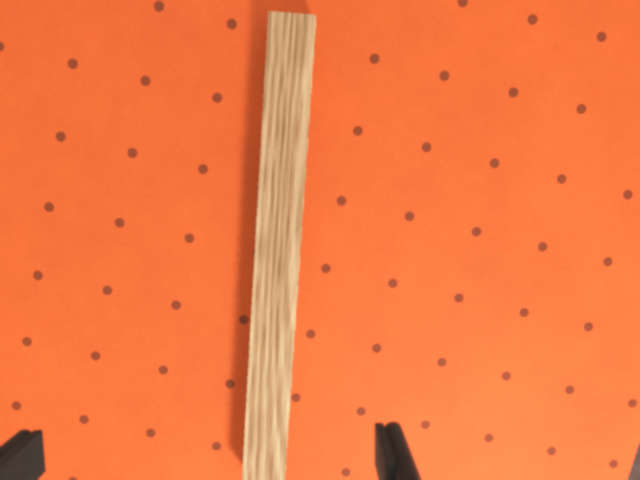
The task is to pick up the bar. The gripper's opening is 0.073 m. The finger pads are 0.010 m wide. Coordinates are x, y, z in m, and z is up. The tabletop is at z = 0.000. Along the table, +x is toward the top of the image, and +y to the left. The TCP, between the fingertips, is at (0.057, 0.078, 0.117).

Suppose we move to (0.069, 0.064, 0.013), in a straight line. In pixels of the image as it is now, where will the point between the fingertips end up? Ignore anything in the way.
(294, 291)

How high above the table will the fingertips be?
0.013 m

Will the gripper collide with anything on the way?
No
